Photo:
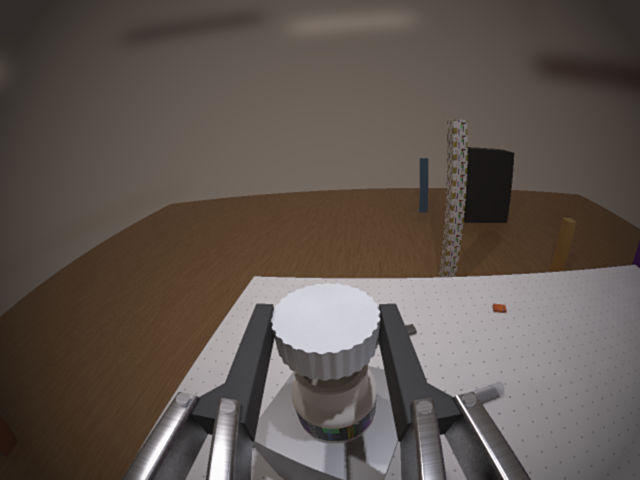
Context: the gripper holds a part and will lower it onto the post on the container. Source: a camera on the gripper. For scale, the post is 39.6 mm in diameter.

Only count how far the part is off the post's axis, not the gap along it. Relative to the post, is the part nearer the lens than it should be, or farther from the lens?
Nearer
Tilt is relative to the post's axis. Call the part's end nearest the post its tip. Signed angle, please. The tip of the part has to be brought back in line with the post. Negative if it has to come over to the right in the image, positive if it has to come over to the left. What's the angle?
-2°
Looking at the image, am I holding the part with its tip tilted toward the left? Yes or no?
Yes
